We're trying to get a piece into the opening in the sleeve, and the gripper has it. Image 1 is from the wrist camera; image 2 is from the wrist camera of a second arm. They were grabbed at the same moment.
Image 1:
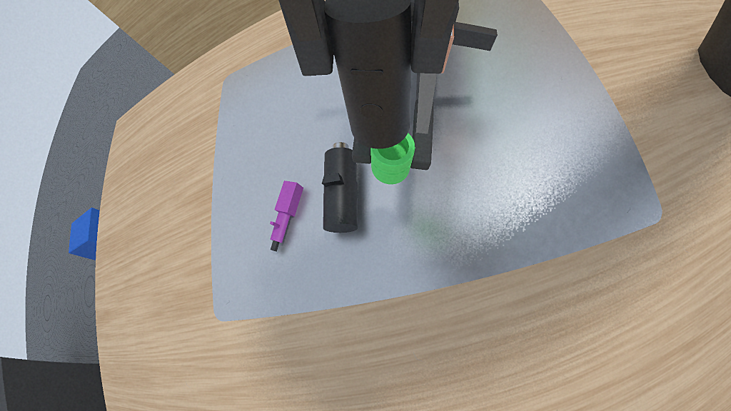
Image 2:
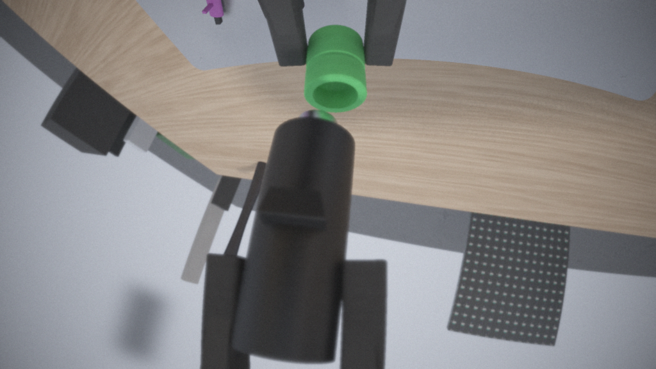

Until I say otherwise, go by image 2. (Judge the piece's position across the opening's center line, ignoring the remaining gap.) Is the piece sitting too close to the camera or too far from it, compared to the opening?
Too far
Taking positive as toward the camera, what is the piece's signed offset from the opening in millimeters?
-1.1 mm
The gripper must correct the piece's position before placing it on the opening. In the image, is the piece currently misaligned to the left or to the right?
To the left
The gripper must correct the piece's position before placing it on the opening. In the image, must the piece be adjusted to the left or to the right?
To the right
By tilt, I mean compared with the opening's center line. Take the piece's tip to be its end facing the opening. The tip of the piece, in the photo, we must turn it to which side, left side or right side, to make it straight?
left
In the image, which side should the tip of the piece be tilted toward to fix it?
Left
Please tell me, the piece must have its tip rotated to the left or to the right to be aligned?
To the left.
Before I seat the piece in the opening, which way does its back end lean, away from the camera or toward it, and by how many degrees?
Toward the camera, by 7 degrees.
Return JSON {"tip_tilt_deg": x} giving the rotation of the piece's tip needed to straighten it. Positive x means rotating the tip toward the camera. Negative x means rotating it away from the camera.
{"tip_tilt_deg": 7}
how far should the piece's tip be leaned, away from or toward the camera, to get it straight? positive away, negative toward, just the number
-7°
